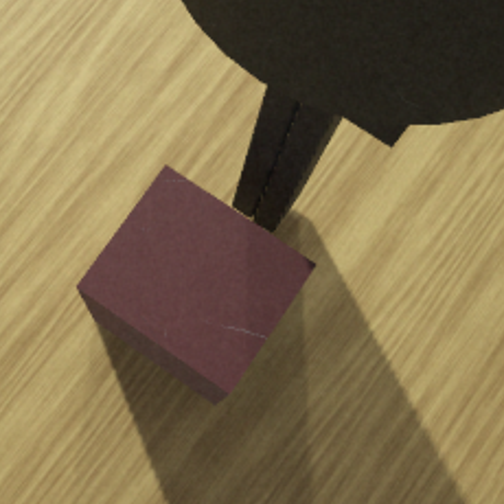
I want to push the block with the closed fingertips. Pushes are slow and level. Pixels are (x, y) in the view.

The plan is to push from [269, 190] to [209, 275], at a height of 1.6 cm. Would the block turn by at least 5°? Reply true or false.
false

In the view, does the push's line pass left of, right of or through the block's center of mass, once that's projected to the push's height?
Through it

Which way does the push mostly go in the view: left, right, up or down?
down
